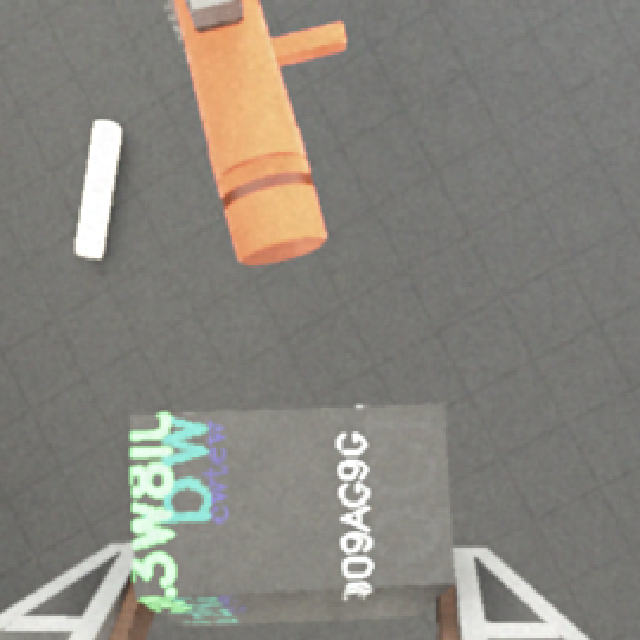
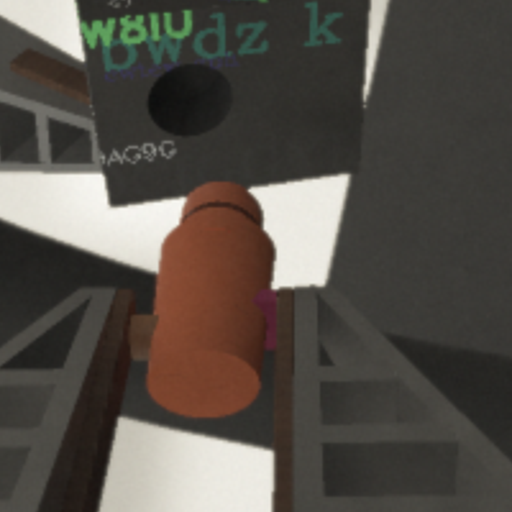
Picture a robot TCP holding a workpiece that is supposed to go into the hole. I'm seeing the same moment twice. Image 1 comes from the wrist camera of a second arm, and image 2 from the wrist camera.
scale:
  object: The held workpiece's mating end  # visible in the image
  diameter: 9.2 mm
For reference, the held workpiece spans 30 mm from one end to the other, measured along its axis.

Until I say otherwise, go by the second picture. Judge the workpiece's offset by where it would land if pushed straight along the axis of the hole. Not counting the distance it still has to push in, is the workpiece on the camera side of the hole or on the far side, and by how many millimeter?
On the far side, 1 mm.
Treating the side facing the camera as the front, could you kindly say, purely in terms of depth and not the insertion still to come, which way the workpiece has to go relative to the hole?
Toward the front
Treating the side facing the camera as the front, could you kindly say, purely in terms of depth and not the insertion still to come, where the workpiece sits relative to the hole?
Behind it
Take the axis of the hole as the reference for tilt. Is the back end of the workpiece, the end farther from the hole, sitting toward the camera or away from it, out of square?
Toward the camera
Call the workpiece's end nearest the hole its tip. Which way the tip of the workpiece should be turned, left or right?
It should be turned to the left.
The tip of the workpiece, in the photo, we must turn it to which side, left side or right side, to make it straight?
left
